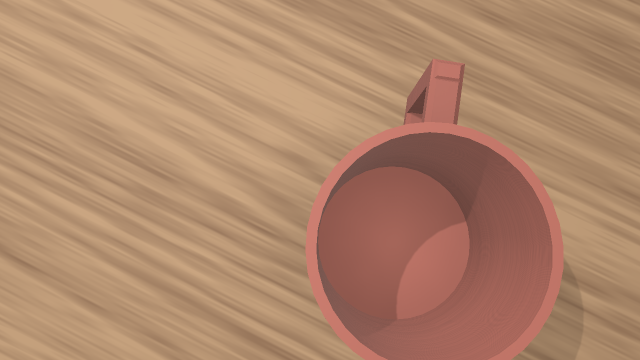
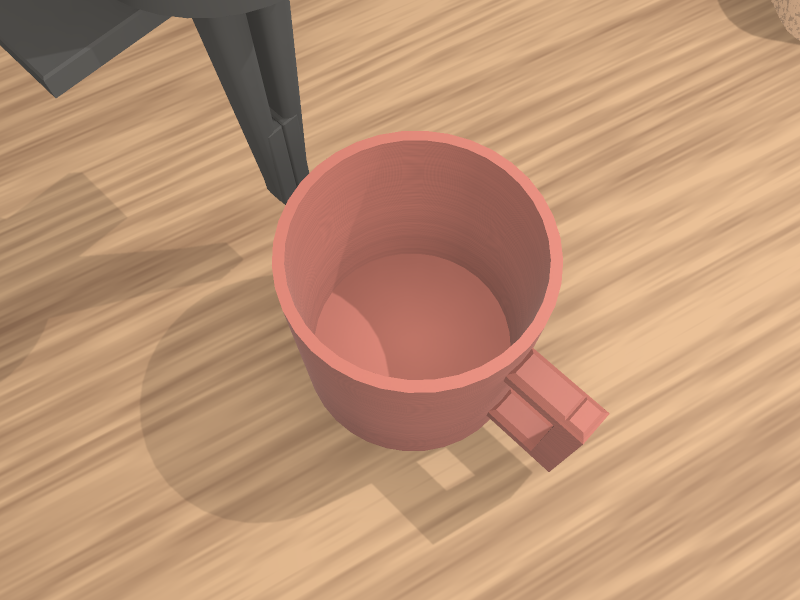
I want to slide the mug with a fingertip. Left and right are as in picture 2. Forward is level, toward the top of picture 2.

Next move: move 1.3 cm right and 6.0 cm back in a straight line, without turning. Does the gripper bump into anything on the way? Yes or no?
Yes
